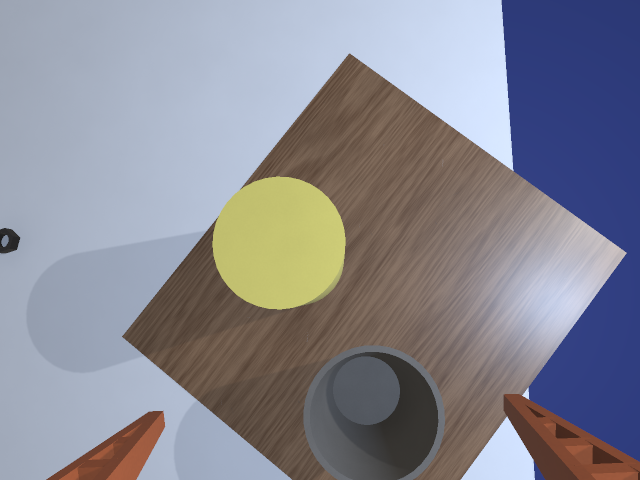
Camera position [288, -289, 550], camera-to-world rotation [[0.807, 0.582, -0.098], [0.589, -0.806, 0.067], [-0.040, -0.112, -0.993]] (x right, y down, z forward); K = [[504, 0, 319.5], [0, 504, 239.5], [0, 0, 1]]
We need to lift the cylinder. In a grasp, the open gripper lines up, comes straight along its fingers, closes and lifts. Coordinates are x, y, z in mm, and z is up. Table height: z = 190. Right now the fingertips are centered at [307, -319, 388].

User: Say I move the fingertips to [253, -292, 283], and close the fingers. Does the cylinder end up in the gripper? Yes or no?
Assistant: Yes
